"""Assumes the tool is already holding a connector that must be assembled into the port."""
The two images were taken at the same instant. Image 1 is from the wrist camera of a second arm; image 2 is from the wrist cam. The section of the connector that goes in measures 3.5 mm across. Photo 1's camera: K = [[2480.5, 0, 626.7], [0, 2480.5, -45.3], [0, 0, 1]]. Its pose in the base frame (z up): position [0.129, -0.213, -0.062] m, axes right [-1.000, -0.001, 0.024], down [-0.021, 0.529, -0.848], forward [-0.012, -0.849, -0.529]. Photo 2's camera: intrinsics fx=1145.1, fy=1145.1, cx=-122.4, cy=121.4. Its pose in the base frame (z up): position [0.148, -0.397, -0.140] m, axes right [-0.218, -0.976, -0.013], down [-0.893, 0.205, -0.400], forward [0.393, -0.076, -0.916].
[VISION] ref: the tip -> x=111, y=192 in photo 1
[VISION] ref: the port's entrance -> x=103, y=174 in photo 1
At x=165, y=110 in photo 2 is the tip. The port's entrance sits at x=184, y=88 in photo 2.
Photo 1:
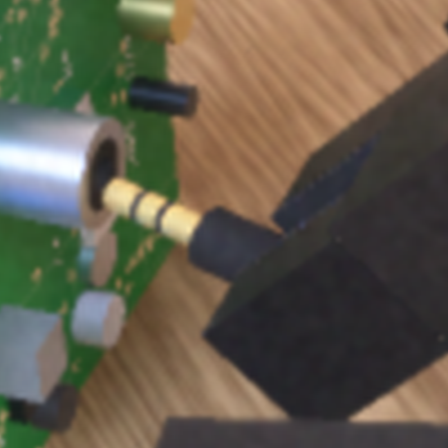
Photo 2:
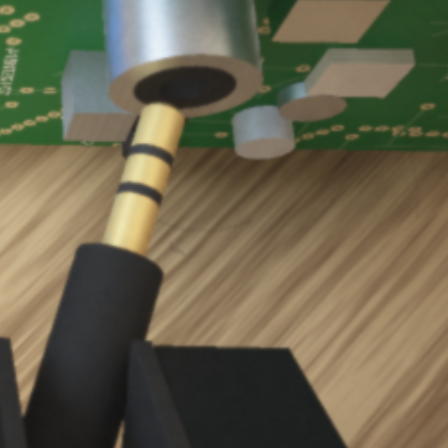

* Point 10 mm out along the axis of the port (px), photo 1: x=188, y=189
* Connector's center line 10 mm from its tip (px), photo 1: x=181, y=224
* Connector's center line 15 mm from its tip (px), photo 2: x=116, y=274
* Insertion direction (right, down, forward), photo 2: [0.02, -0.92, 0.40]
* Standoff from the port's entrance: 0.002 m
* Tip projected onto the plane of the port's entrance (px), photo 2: x=163, y=93
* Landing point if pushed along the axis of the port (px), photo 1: x=98, y=189

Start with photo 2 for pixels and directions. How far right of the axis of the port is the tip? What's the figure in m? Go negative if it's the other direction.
-0.002

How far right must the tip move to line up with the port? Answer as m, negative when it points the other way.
0.002

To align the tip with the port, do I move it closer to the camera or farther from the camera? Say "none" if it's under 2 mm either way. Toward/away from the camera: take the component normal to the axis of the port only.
none

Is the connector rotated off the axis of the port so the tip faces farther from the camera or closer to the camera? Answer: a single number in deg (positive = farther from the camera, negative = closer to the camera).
6

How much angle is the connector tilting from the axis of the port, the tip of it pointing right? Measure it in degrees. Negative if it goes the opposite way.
18

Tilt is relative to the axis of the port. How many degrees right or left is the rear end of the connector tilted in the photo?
18° left.
